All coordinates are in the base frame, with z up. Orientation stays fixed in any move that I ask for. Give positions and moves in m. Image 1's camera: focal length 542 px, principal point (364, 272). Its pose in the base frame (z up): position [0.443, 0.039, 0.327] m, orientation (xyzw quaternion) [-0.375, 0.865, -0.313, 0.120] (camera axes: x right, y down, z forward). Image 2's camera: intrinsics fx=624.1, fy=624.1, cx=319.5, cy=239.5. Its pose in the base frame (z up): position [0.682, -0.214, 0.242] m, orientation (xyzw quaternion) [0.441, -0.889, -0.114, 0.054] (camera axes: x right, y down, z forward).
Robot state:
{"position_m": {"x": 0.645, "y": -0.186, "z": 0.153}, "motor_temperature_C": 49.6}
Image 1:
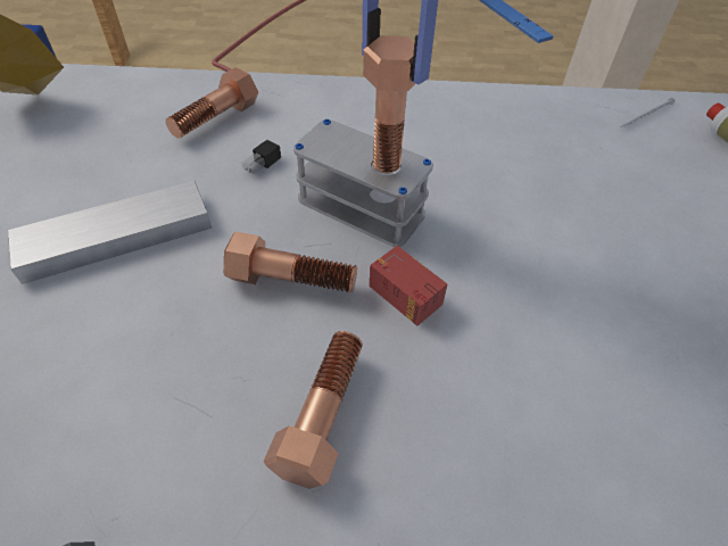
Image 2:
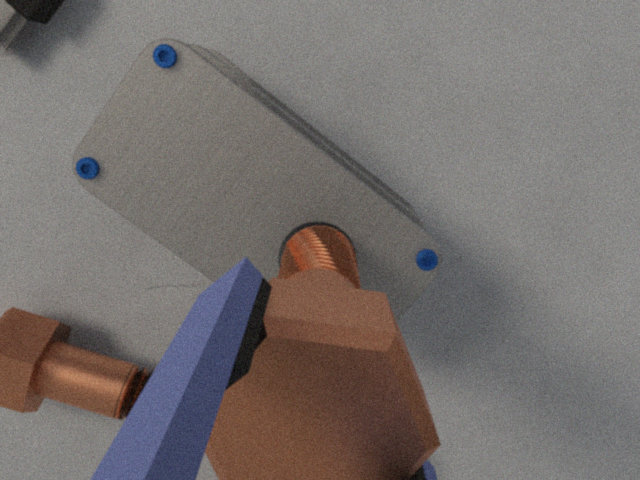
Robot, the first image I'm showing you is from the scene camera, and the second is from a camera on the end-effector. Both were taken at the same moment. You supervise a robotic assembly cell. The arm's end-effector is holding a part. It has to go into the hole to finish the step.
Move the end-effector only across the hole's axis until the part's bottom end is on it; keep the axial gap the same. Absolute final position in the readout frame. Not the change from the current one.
{"x": 0.645, "y": -0.186, "z": 0.153}
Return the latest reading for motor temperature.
49.6 C
